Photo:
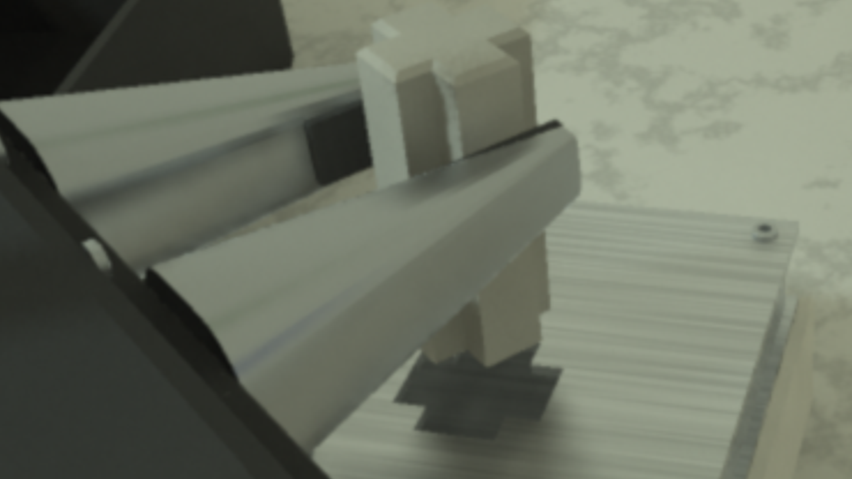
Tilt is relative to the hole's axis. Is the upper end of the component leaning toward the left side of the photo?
No
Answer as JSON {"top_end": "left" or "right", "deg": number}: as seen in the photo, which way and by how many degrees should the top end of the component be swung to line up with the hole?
{"top_end": "left", "deg": 2}
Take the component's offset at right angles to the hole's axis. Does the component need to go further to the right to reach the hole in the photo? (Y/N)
N
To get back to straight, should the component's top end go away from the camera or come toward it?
Away
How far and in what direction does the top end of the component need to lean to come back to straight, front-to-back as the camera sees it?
2° away from the camera
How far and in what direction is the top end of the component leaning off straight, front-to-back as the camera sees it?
2° toward the camera
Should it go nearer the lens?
Yes
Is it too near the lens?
No
